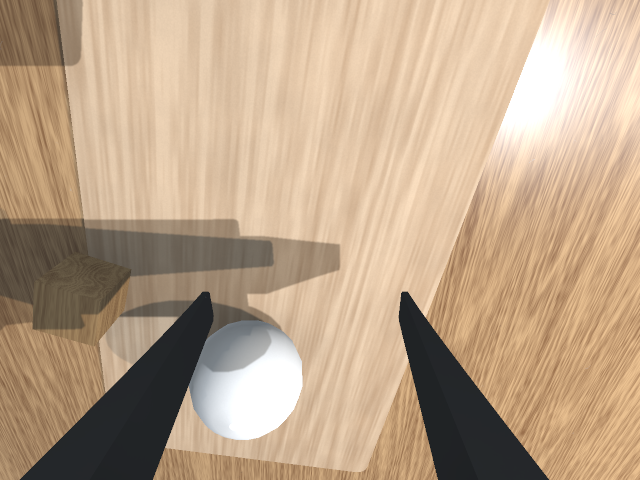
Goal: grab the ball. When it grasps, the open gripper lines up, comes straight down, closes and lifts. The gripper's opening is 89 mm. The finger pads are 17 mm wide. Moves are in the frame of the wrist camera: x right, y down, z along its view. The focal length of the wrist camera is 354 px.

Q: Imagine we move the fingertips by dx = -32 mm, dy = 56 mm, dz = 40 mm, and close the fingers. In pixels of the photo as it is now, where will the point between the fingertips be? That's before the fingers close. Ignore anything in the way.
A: (253, 387)

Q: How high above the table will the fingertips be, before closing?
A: 40 mm

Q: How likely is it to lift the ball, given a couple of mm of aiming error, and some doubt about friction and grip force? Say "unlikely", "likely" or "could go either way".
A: likely
